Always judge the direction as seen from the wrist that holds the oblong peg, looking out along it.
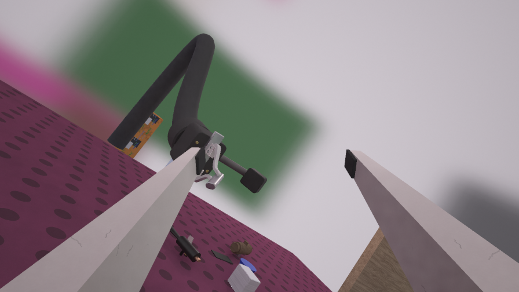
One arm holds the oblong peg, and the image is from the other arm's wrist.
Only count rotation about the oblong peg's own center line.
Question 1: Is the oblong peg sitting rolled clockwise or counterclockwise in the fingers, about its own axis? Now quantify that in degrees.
21° clockwise

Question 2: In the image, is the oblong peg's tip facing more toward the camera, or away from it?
toward
